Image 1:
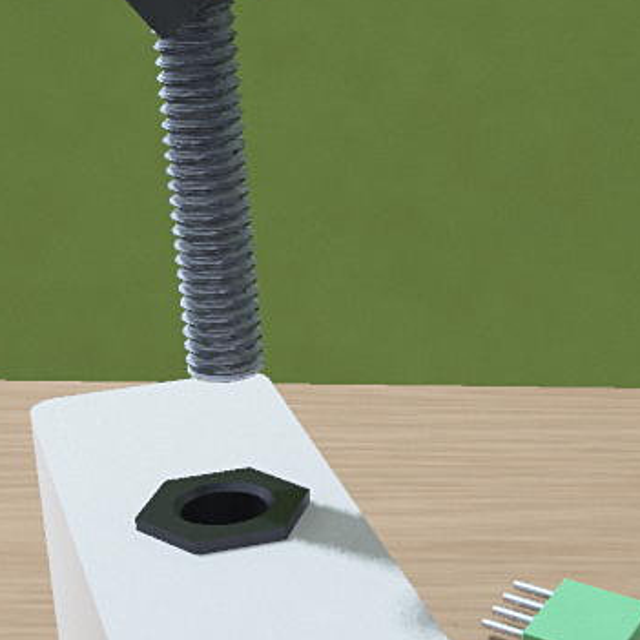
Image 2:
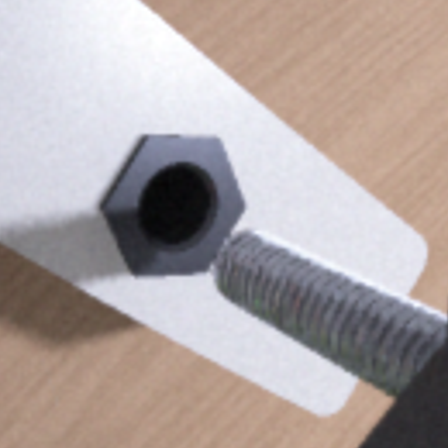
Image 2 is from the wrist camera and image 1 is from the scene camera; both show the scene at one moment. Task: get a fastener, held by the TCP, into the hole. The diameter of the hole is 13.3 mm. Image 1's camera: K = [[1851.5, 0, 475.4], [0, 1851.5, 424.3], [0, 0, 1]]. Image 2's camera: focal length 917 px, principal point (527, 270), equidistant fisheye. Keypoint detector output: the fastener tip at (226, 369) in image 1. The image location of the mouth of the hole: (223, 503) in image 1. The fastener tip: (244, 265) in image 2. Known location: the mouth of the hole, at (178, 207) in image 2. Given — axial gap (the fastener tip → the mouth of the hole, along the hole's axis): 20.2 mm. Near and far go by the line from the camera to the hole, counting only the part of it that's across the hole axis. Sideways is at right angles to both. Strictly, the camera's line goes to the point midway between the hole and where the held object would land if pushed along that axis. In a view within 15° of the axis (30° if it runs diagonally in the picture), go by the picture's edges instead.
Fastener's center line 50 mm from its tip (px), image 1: (195, 39)
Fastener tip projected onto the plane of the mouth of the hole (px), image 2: (185, 232)
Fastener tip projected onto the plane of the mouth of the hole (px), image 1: (236, 491)

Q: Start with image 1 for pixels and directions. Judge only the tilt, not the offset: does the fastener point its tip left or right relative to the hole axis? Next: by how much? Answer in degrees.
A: Right, 0.6°

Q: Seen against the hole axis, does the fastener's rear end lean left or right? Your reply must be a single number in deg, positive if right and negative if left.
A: -0.6

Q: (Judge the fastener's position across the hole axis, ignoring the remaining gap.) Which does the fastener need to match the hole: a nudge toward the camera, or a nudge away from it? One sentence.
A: It needs a nudge toward the camera.

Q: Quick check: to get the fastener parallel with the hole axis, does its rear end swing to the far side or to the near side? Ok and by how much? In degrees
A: Near side, 0.2°
